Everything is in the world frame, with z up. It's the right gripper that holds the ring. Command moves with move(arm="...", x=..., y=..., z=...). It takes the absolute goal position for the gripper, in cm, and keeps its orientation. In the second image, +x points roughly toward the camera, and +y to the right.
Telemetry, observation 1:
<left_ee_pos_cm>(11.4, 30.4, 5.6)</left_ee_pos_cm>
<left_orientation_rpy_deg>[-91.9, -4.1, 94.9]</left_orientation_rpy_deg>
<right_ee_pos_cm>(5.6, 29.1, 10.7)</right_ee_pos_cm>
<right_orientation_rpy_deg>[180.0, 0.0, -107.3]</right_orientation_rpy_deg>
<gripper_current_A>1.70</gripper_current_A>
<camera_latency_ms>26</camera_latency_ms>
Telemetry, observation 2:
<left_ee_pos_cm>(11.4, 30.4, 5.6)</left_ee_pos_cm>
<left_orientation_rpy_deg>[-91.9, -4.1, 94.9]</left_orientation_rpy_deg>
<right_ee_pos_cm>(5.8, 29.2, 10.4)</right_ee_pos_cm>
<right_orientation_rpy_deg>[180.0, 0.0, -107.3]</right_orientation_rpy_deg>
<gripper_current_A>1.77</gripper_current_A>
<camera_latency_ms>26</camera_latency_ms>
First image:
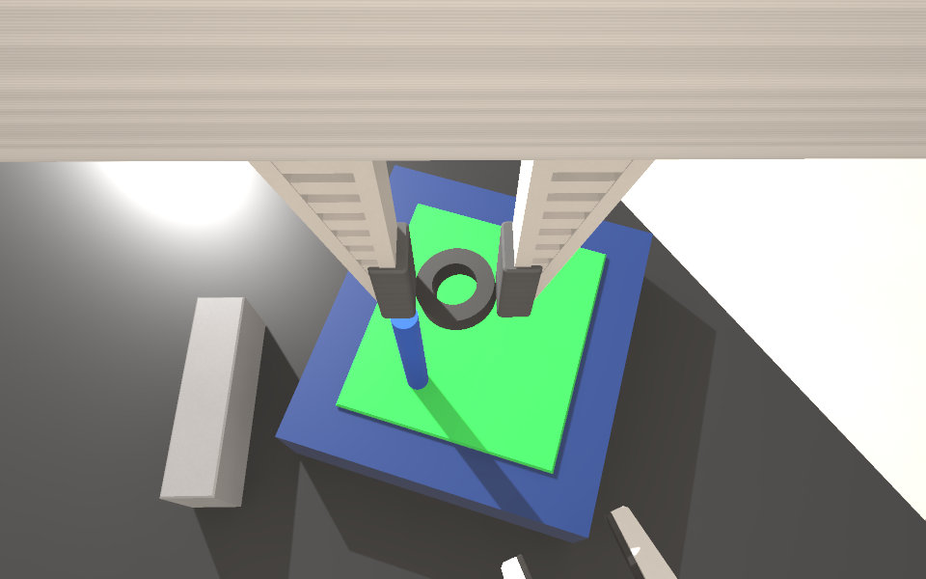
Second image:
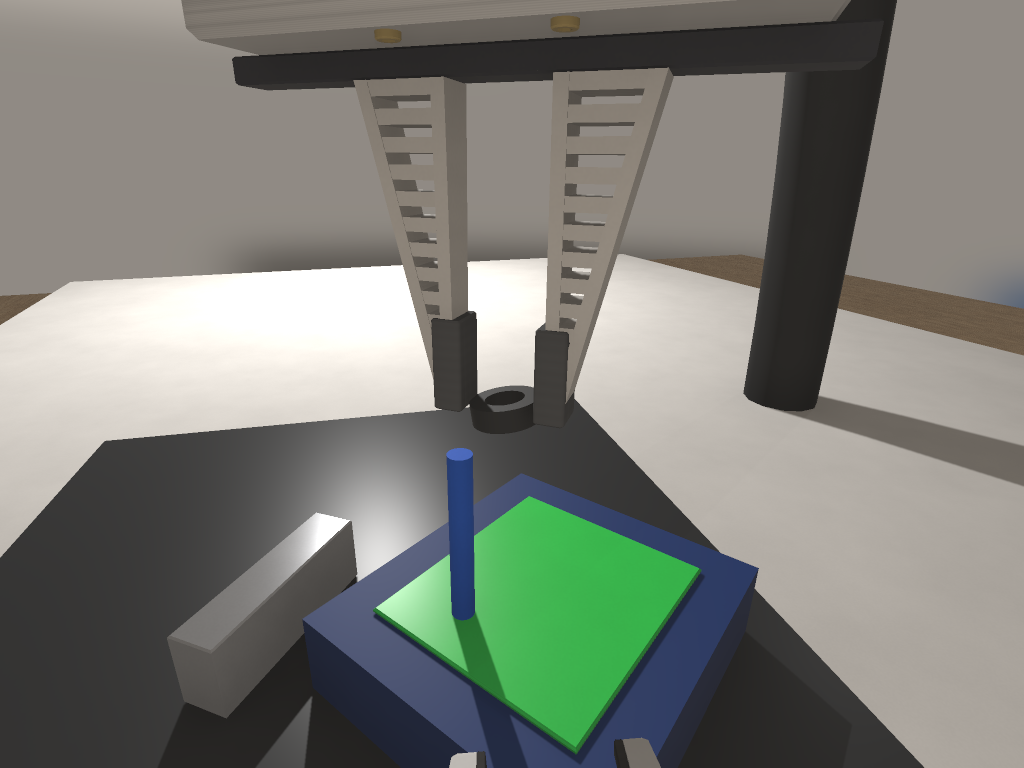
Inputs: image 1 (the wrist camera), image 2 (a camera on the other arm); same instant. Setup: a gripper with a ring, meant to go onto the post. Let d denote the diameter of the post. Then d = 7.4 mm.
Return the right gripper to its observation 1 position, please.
move(arm="right", x=5.6, y=29.1, z=10.7)
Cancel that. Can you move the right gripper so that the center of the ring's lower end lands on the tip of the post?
move(arm="right", x=5.4, y=27.8, z=9.1)
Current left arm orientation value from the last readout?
[-91.9, -4.1, 94.9]
